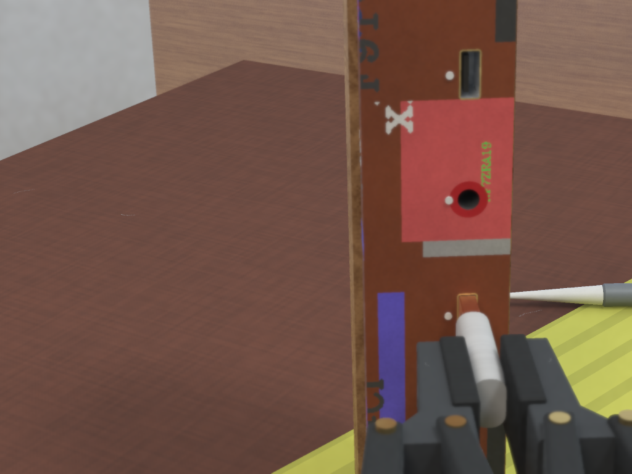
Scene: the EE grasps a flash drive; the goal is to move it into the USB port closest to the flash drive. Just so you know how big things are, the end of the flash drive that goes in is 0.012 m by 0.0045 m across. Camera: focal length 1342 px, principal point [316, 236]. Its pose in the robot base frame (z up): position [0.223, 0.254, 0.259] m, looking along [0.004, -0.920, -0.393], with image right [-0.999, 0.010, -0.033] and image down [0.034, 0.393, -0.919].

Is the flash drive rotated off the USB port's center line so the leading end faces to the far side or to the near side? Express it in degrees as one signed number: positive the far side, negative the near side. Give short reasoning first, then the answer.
If it were straight, the flash drive would be seen about 27° from end-on
It's seen about 27° from end-on
Its tail end leans 27 - 27 = 0°
So: 0
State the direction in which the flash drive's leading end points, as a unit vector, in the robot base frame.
[0.00, -1.00, 0.00]
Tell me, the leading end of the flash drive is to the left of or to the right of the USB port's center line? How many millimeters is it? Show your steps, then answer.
Leading end at [467, 315], USB port at [467, 315]
Gap along the axis ≈ 0.2 mm
Pushed straight in, it lands at [466, 315]
Its miss has a component of 0.2 px left
Scale that way ≈ 3.7 px/mm
Offset = 0.2 / 3.7 = 0.1 mm
So: 0.1 mm left
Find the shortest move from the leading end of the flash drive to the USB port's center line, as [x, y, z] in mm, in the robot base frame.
[-0.1, 0.0, 0.0]
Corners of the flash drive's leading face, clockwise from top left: [458, 295], [475, 295], [475, 334], [458, 335]
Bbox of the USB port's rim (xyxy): [458, 294, 476, 335]
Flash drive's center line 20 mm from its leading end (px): [475, 350]
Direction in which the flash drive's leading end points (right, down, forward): [-0.01, -0.39, 0.92]
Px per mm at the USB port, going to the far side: 3.3
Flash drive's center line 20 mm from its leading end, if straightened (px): [475, 350]
